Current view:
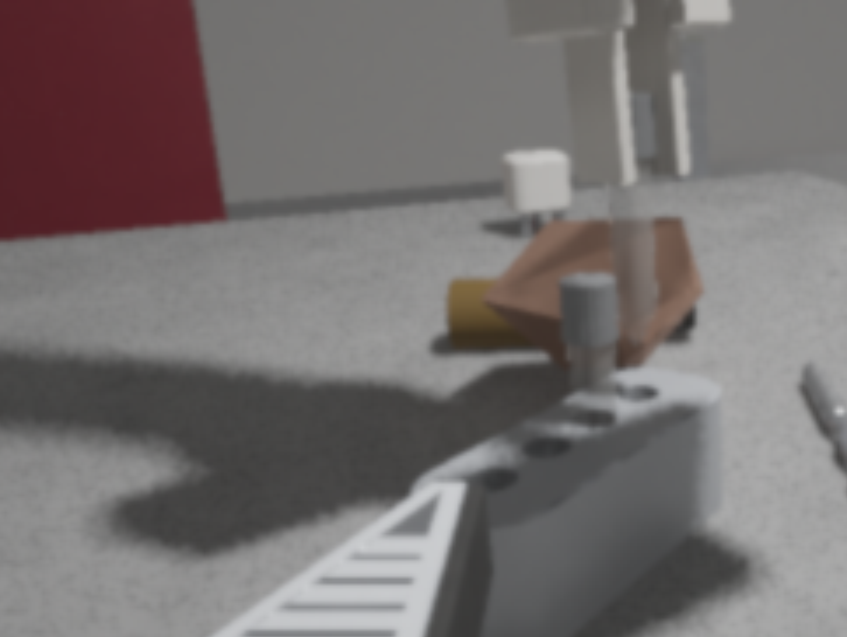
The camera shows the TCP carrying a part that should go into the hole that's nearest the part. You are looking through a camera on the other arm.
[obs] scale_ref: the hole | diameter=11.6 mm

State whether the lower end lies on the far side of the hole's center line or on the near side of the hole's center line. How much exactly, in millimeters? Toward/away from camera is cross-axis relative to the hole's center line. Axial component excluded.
Can't tell exactly from this view: probably between 6.0 mm to the near side and 5.0 mm to the far side. A closer look or another angle would help.
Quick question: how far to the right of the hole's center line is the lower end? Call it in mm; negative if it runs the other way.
0.2
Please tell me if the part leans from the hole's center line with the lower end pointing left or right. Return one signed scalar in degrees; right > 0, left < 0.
-0.3
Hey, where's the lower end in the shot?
[636, 343]
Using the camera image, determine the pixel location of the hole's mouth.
[638, 393]
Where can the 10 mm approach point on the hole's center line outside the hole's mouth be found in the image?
[636, 357]
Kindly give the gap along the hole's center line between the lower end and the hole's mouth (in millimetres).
13.9 mm
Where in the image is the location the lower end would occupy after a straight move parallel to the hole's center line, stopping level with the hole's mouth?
[638, 393]
